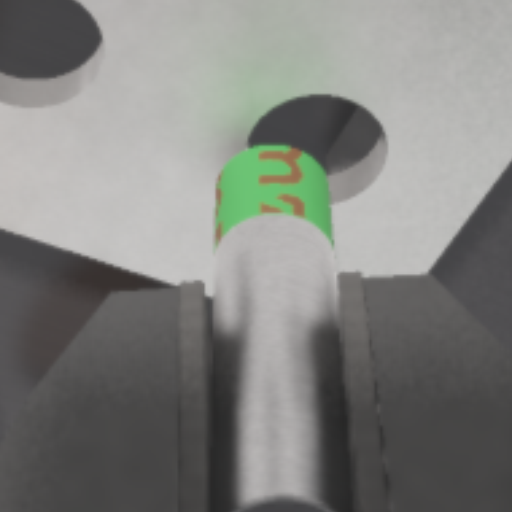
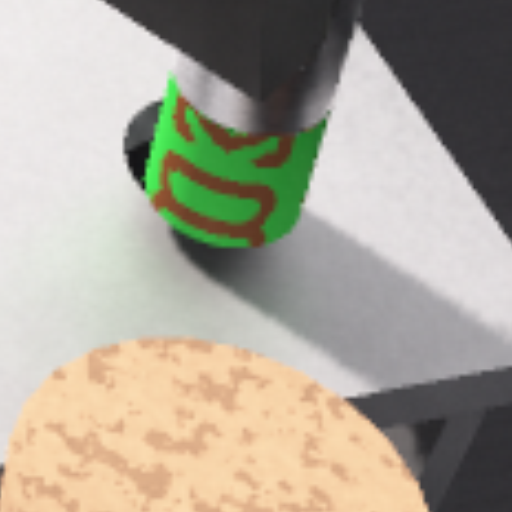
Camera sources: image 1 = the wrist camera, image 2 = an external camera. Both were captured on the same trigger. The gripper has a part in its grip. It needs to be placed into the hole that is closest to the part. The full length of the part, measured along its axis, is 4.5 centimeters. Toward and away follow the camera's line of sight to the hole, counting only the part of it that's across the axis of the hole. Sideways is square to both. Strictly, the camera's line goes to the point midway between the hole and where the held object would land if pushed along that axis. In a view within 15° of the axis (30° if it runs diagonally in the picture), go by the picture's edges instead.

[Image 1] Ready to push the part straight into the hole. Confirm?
No. Swing the part's tail end 4° away from the viewer, pivoting on its tip. Move the part 4.4 mm to the right and 2.4 mm toward the viewer. Then slide it straight in.
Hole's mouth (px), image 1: [316, 151]
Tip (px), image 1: [272, 189]
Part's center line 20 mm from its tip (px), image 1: [276, 330]
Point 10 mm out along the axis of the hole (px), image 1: [324, 222]
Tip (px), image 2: [221, 195]
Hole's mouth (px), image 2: [217, 163]
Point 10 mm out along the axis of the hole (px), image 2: [256, 62]
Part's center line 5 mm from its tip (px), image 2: [235, 143]
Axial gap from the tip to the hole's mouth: 2.0 mm
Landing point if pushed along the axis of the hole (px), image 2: [213, 215]
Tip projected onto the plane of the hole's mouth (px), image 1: [271, 176]
